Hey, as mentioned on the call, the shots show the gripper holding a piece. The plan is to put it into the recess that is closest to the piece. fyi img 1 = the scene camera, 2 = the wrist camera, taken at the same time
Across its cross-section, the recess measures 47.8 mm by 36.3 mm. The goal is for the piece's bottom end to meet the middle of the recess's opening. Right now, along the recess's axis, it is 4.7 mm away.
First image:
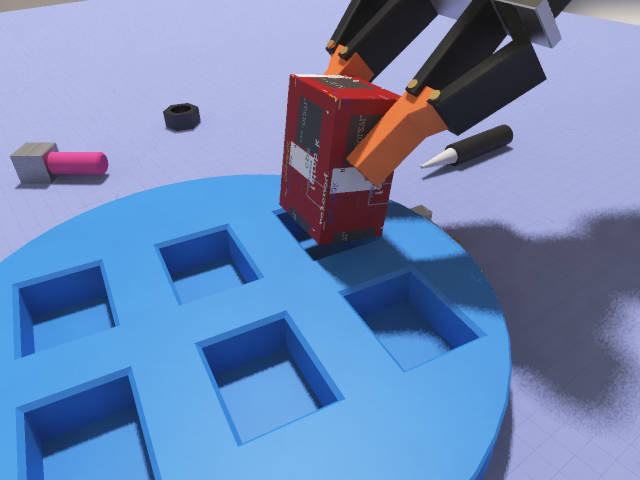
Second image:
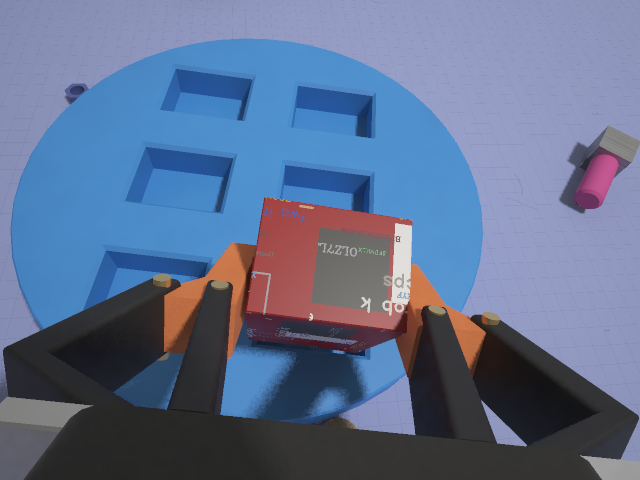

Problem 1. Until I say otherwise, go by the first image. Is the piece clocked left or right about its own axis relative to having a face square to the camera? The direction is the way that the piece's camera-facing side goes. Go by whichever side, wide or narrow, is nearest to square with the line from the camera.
Right
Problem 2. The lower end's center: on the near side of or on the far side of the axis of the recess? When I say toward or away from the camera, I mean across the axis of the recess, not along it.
Near side
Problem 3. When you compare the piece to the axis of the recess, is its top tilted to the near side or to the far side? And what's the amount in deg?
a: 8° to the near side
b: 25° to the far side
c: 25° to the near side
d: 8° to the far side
d
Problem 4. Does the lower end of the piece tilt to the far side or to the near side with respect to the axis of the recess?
Near side
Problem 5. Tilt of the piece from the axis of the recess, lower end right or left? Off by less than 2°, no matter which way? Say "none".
Left
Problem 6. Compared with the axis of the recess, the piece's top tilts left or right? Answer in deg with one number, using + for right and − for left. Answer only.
+8
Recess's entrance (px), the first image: (324, 224)
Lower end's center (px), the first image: (328, 220)
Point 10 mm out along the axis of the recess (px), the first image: (324, 208)
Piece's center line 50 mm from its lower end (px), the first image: (341, 125)
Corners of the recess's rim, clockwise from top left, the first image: (275, 211), (333, 195), (378, 237), (314, 258)
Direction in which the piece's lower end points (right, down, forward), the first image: [-0.11, 0.87, 0.47]
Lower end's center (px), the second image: (307, 305)
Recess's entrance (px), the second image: (315, 309)
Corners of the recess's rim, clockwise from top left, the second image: (268, 267), (367, 279), (365, 355), (256, 342)
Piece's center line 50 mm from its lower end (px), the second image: (325, 277)
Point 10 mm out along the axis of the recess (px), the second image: (317, 301)
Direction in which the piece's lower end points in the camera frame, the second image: [-0.14, 0.33, 0.93]
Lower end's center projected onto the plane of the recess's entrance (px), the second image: (307, 309)
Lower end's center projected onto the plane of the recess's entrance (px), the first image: (328, 227)
